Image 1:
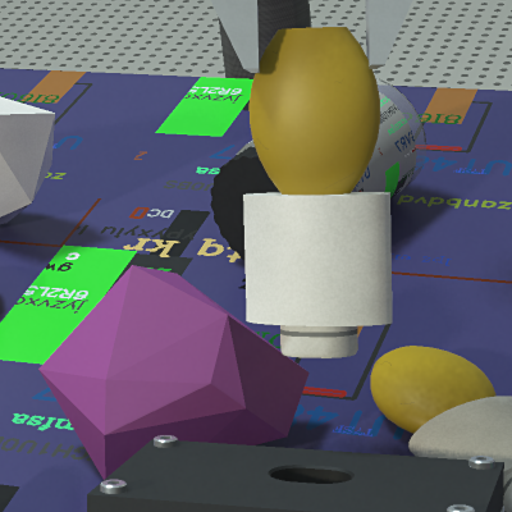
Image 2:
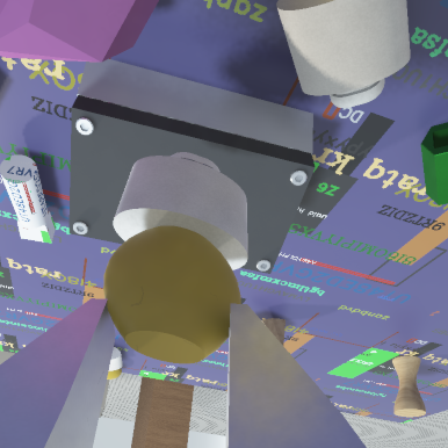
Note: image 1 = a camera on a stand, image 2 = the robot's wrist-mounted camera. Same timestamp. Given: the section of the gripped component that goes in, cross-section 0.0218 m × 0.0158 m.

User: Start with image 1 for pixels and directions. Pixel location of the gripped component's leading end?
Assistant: (319, 353)

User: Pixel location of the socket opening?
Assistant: (311, 474)

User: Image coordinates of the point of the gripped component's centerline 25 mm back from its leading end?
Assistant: (317, 264)

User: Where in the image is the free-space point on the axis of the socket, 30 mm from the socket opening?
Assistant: (312, 364)

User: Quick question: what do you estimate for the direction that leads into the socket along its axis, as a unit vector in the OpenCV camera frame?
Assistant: [0.00, 0.99, 0.17]

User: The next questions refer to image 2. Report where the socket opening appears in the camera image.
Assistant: (190, 194)

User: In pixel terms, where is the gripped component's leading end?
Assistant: (192, 174)

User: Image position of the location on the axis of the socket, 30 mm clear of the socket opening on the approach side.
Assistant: (187, 234)

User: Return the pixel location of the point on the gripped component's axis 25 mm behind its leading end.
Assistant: (187, 208)

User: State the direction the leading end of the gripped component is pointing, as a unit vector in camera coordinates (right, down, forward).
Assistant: [0.03, -0.71, 0.71]

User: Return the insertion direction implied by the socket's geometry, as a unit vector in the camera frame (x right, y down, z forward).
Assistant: [0.01, -0.74, 0.67]

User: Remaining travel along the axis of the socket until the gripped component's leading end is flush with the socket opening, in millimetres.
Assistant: 28.0 mm

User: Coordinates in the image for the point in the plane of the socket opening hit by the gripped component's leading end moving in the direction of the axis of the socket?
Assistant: (195, 140)

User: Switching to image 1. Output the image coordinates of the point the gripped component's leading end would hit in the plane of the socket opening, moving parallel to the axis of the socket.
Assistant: (318, 450)

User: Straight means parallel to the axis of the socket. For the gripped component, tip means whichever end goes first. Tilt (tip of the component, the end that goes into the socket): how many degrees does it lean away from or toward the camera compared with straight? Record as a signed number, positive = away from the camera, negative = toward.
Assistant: -2.9°

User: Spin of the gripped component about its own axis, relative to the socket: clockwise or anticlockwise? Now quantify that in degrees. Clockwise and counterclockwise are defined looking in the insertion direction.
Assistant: 4.4° clockwise

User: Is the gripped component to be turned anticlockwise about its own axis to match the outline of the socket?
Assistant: Yes

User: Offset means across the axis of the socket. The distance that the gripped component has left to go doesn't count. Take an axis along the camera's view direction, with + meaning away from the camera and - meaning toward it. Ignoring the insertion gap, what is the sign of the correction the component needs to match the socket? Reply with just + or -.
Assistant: -

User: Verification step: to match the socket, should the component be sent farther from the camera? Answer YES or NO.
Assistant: NO

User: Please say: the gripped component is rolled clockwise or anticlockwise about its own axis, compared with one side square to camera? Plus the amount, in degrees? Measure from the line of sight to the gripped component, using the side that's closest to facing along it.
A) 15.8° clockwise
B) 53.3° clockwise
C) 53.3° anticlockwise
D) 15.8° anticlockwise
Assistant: A

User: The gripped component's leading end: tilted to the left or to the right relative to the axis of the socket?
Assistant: Right

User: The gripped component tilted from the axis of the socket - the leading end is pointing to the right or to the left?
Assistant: Right

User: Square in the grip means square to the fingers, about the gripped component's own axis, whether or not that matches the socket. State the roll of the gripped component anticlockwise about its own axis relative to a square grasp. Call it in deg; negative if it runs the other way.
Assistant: -17.2

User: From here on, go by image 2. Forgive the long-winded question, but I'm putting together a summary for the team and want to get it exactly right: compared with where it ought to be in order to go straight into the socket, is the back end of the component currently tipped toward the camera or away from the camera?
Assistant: Toward

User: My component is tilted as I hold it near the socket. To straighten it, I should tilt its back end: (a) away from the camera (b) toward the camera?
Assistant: a

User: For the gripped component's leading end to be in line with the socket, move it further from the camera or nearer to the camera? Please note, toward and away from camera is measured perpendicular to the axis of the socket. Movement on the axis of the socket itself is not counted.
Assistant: Further
